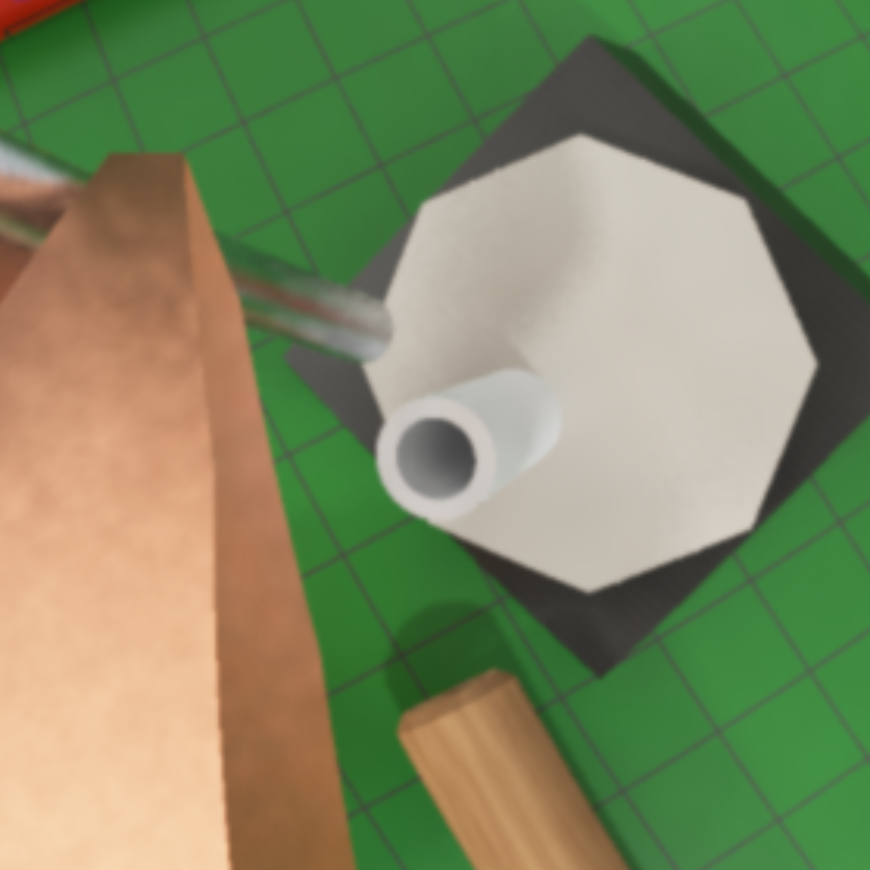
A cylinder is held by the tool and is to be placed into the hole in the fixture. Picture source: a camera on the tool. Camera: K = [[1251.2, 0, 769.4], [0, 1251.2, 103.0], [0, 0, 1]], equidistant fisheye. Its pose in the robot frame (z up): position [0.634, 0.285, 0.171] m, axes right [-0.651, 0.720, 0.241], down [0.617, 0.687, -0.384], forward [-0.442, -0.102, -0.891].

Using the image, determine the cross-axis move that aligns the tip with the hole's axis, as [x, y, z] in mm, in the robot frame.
[4.6, 13.9, -1.8]
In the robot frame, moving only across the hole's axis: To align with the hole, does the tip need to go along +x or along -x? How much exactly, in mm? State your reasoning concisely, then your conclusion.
Move toward the bottom of the picture ≈ 14.7 mm, along [0.42, 0.89, -0.17]
Move to the far side ≈ -1.9 mm, along [0.83, -0.46, -0.33]
x: 14.7 × 0.42 + -1.9 × 0.83 = 4.6 mm
=> 4.6 mm +x
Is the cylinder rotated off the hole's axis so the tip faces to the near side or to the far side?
Near side
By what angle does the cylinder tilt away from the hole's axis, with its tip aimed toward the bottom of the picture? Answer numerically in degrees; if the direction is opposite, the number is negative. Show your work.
Tip at (364, 330)
50 mm back along its center line: (28, 198)
If it were straight, that would be at (113, 361)
The difference has a component of 188.2 px toward the top of the picture
At about 15.11 px/mm, that's 188.2 / 15.11 = 12.5 mm
Its back end leans asin(12.5 / 50) = 14° that way, so its tip points toward the bottom of the picture
=> 14
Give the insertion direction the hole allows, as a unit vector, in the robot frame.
[-0.37, 0.00, -0.93]
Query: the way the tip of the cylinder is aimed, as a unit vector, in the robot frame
[-0.32, 0.26, -0.91]
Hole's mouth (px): (435, 458)
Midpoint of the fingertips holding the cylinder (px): (98, 221)
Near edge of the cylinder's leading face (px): (393, 320)
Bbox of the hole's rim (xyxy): [395, 417, 476, 500]
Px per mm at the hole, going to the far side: 9.1
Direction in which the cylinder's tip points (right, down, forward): [0.18, 0.33, 0.93]
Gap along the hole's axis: 3.4 mm
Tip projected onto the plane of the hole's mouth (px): (374, 329)
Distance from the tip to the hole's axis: 14.8 mm
